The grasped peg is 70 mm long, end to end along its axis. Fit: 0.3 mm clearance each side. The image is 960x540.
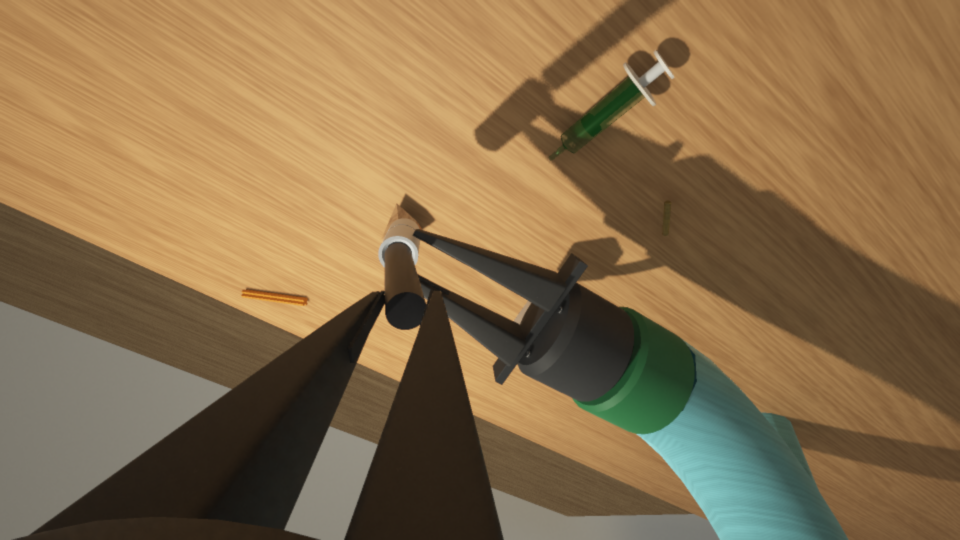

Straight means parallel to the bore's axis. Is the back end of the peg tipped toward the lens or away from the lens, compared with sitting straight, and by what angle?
Toward the lens, 5°

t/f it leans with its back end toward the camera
true

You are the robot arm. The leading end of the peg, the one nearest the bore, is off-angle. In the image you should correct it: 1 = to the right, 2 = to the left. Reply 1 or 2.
1

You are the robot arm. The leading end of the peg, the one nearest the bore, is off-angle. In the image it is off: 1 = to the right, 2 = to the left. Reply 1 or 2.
2
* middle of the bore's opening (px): (398, 255)
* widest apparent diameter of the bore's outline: 27 px
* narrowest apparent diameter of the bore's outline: 25 px
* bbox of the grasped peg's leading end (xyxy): [384, 242, 411, 268]
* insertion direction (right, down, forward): [-0.12, -0.35, 0.93]
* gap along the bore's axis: 7.7 mm
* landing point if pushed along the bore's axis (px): (399, 251)
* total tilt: 8°
